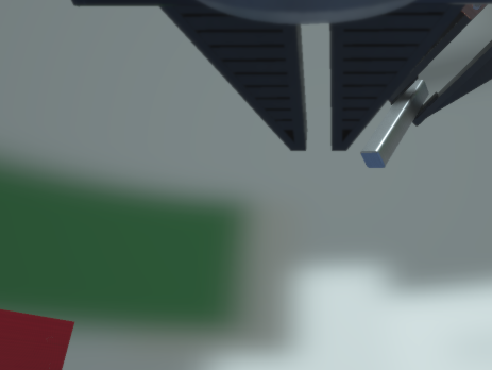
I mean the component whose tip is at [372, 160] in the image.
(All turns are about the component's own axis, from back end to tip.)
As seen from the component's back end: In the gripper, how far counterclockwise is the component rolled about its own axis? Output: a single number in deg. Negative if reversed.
30.1

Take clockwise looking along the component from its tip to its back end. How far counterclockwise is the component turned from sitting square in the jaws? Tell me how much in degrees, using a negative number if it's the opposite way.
-30.1
